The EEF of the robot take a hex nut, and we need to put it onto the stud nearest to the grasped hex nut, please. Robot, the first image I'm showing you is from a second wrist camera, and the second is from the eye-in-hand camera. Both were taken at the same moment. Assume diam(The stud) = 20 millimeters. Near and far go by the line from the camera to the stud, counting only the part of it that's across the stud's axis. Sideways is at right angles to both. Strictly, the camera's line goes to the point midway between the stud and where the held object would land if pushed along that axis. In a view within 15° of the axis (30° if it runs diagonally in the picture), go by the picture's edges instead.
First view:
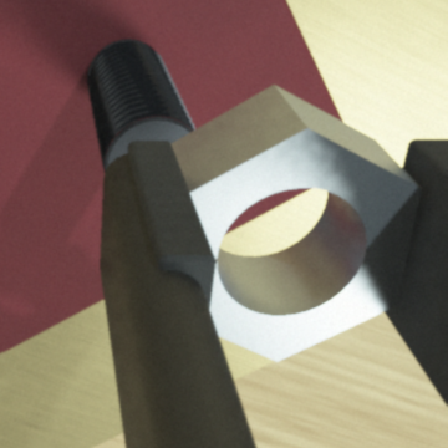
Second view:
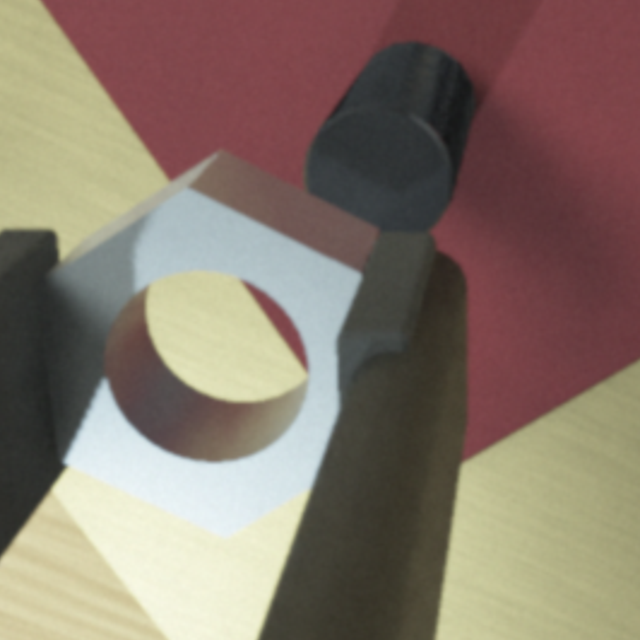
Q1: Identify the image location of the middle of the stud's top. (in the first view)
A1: (154, 165)
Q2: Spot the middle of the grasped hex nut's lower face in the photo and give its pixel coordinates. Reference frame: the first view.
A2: (261, 199)
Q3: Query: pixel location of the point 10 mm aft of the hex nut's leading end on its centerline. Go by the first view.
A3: (277, 230)
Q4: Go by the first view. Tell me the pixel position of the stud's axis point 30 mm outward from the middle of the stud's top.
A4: (179, 242)
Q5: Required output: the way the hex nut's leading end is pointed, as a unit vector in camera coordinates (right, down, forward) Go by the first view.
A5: [-0.01, -0.52, 0.85]
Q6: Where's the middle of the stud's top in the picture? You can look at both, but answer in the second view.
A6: (377, 179)
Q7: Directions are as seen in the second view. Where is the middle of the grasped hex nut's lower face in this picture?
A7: (239, 314)
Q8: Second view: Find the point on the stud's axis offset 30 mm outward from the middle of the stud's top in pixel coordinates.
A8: (346, 244)
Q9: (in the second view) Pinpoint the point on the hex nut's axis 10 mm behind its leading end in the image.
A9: (221, 345)
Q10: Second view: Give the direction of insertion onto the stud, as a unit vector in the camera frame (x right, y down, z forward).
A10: [0.01, -0.30, 0.95]
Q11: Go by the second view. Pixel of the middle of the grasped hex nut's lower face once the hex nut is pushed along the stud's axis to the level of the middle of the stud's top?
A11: (286, 238)
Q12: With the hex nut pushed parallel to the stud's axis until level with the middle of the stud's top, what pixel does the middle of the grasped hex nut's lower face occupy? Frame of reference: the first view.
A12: (220, 126)
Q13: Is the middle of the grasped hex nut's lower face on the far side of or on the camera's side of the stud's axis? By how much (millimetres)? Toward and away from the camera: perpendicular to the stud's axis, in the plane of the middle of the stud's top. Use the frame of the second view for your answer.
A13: 13 mm to the far side
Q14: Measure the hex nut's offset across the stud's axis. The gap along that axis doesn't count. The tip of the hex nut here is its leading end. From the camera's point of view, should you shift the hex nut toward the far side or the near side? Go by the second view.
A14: The near side
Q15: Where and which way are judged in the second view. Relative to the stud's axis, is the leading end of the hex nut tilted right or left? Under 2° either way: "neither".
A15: neither
